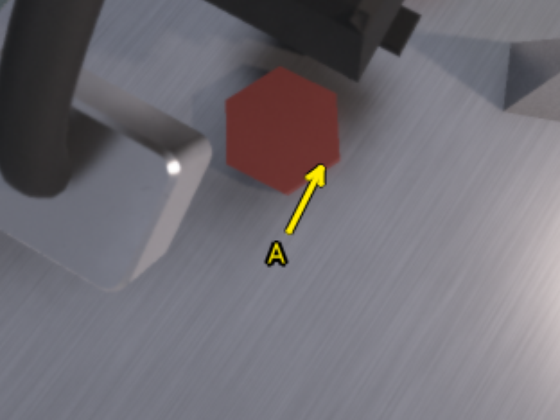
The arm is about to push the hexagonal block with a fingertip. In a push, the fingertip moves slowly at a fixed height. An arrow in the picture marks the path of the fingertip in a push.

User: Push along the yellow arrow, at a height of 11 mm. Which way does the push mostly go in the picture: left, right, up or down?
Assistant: up

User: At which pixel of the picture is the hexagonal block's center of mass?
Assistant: [283, 131]

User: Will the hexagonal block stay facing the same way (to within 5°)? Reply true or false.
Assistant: false
